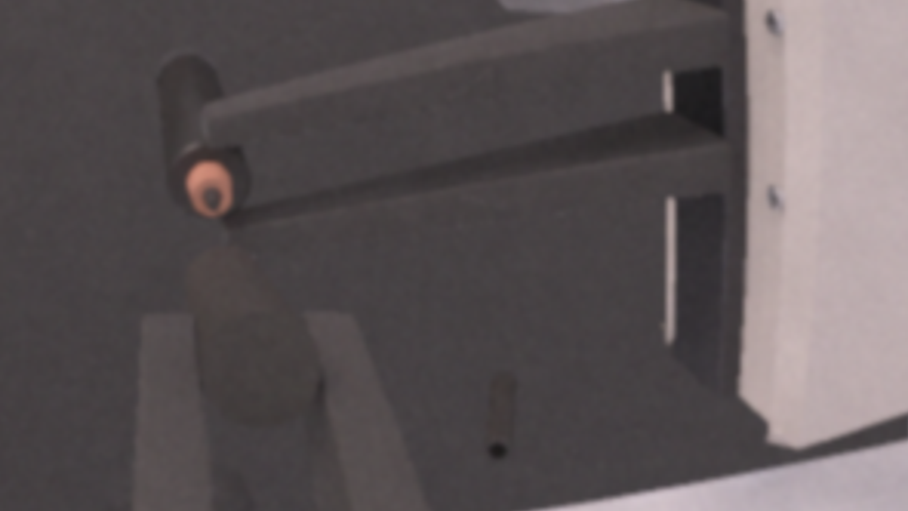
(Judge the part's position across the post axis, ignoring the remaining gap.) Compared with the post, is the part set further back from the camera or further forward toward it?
Further back

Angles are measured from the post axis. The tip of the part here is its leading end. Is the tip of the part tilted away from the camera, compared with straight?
Yes
